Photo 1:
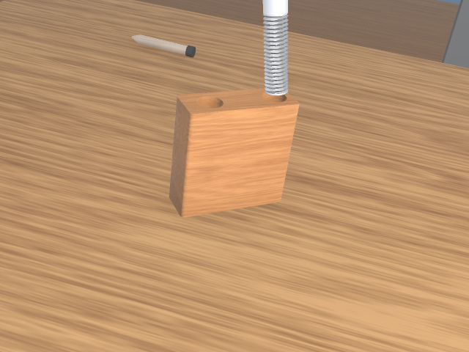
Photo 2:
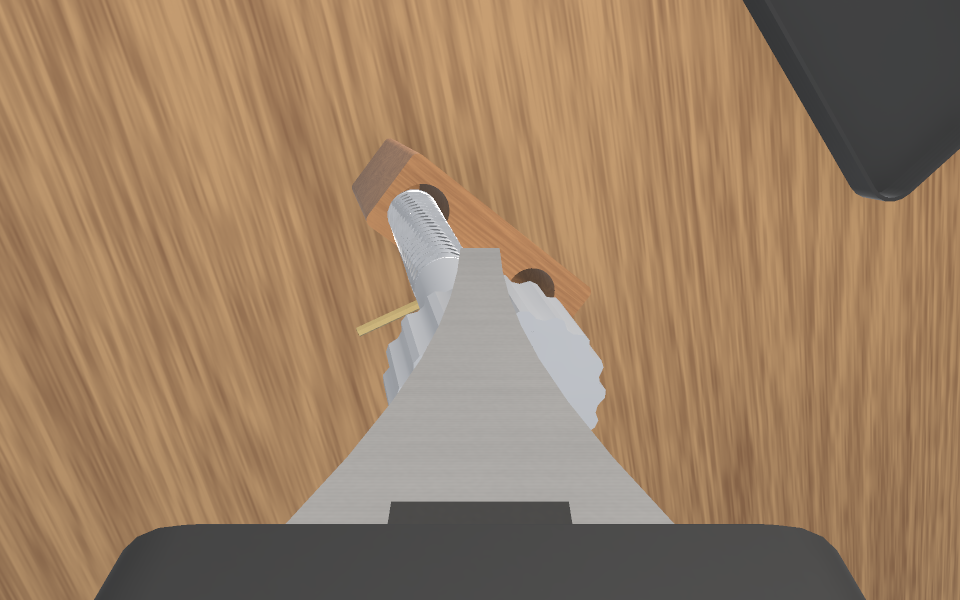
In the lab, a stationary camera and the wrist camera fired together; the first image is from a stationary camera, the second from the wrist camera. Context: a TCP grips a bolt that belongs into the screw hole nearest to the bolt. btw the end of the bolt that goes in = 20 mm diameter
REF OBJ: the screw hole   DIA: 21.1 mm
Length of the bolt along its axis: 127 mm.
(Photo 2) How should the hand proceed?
Swing the bolt's back end 10 degrees toward the top of the picture, pivoting on its tip. Move the bolt 4.2 mm to the right. Then push it straight in.
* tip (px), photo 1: (276, 91)
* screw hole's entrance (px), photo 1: (274, 96)
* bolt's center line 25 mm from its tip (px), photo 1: (276, 62)
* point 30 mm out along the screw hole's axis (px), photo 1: (279, 62)
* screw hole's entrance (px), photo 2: (422, 211)
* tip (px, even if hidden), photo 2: (412, 213)
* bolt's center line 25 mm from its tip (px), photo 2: (423, 237)
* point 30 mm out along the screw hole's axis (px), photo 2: (436, 225)
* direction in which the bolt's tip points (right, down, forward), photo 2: [-0.24, -0.44, 0.86]
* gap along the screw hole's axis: 2.7 mm
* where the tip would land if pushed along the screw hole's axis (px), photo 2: (411, 212)
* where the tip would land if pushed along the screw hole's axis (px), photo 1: (275, 94)
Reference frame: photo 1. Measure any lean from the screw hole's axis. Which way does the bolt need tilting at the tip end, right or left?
Left
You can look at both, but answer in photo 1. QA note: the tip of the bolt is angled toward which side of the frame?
Right
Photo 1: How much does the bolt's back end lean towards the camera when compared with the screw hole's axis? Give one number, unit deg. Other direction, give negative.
-3
